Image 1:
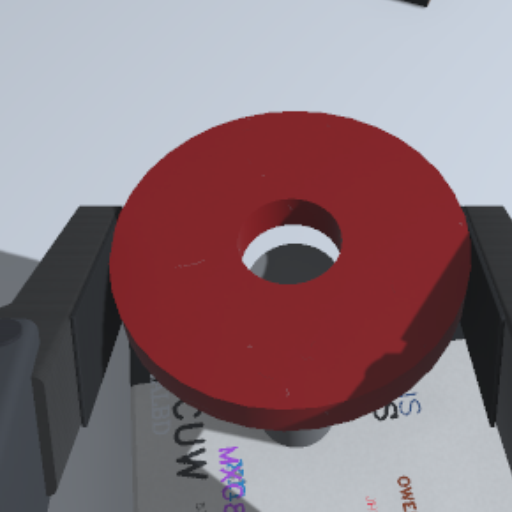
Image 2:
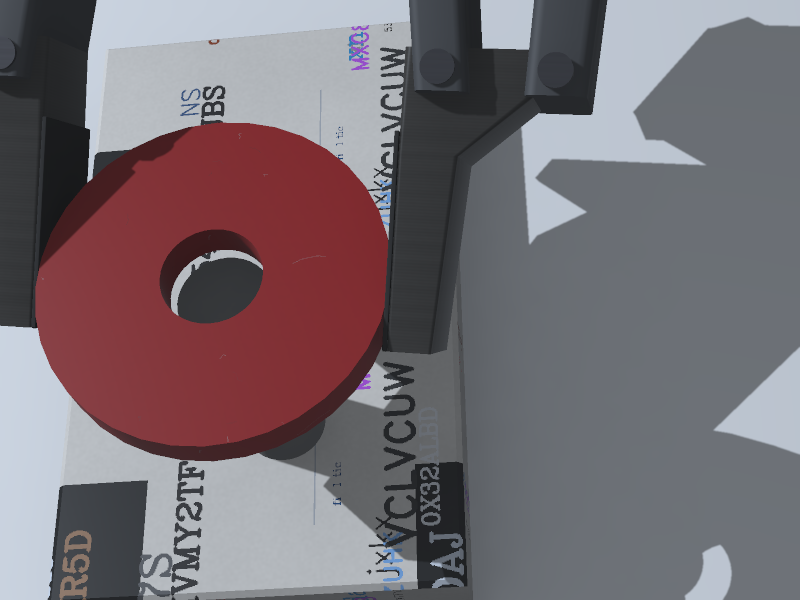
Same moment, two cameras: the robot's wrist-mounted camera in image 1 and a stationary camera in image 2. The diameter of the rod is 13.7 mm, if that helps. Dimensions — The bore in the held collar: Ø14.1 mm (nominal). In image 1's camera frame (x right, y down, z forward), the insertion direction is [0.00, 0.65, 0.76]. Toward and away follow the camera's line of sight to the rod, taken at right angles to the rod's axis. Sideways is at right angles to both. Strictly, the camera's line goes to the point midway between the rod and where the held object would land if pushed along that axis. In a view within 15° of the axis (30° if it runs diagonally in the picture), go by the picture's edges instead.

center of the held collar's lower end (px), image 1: (291, 265)
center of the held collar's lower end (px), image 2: (220, 295)
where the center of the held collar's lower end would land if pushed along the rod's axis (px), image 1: (291, 278)
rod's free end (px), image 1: (294, 284)
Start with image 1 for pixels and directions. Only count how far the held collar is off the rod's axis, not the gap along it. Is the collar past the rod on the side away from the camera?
Yes
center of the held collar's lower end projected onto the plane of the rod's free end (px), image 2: (226, 306)
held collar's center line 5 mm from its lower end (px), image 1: (290, 244)
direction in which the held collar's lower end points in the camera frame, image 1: [0.03, 0.68, 0.73]
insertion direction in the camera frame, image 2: [0.13, 0.47, 0.87]
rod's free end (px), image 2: (224, 300)
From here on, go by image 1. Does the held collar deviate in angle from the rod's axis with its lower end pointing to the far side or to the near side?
near side
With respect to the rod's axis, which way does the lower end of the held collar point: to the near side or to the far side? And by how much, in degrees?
near side, 3 deg
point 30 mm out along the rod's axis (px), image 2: (167, 183)
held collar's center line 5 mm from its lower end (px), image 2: (212, 279)
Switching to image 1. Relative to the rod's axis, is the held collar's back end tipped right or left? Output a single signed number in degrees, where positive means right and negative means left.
-1
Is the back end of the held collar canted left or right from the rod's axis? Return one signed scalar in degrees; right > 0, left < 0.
-1
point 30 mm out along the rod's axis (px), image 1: (292, 150)
